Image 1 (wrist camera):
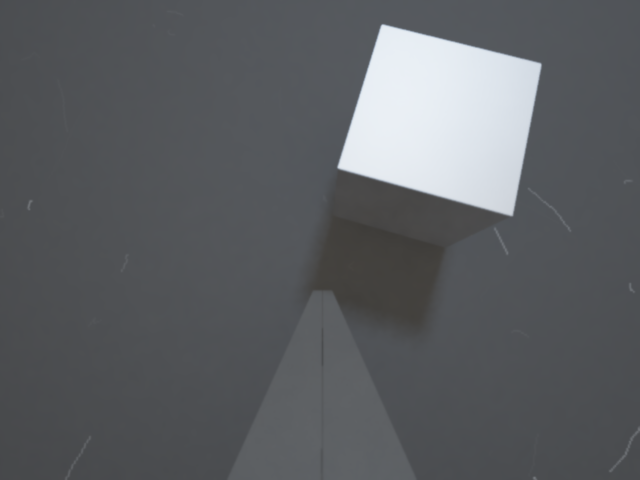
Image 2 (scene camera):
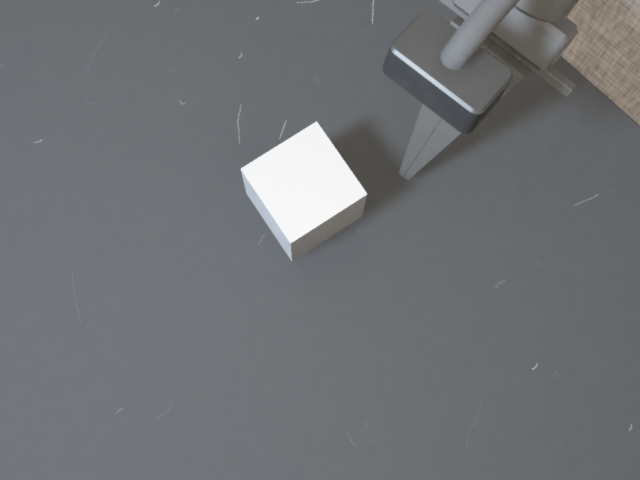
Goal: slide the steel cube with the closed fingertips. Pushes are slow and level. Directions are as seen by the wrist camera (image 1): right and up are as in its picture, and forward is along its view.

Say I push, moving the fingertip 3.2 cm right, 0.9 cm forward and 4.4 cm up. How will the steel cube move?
It slides along with almost no turn.
